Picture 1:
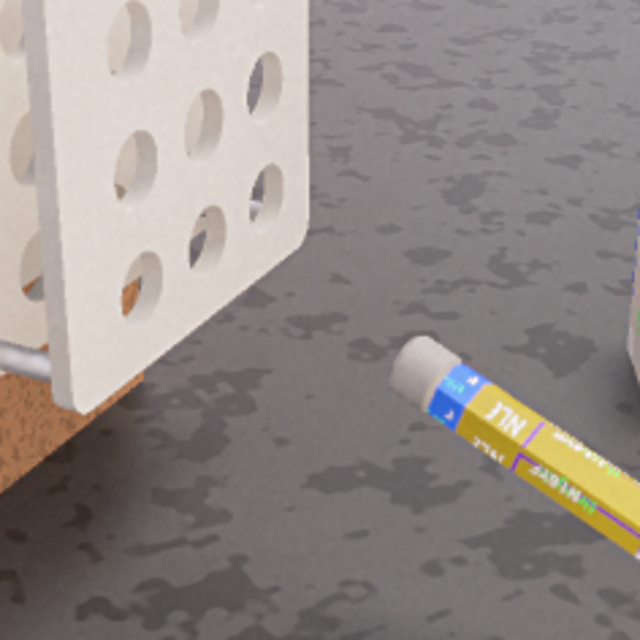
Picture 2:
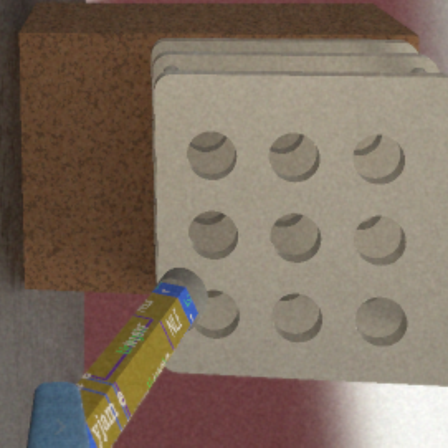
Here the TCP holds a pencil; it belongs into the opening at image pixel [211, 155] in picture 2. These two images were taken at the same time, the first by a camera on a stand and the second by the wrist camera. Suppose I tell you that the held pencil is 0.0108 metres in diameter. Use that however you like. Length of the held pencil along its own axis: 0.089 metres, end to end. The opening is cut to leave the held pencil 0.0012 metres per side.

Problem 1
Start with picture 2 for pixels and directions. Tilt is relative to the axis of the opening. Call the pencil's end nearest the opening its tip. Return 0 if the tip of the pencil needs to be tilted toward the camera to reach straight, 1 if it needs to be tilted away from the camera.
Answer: 0
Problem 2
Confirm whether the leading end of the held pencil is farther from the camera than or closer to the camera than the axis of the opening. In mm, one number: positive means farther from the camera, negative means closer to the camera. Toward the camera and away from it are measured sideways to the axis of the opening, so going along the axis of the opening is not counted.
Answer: 12.8
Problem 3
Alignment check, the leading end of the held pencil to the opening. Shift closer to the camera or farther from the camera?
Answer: Closer
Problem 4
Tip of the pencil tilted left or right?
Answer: Right
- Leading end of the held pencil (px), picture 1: (403, 359)
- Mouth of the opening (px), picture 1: (142, 288)
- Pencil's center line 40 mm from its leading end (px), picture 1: (600, 494)
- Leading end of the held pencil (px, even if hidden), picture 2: (184, 291)
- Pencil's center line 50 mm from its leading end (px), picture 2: (101, 404)
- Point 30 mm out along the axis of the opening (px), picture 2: (224, 204)
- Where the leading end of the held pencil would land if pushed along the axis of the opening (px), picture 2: (175, 208)
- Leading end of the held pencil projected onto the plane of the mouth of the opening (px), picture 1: (189, 307)
